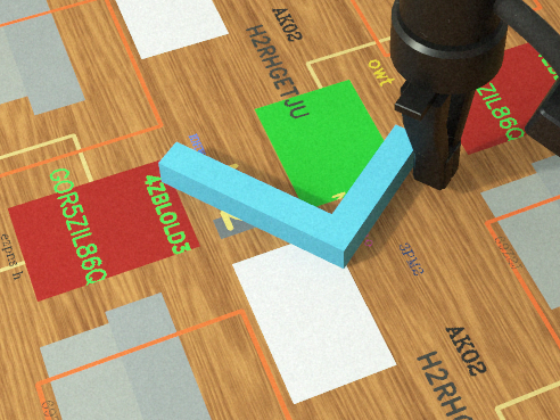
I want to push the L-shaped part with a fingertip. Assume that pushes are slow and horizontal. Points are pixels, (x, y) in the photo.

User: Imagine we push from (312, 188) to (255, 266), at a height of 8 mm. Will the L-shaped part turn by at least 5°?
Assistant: No.
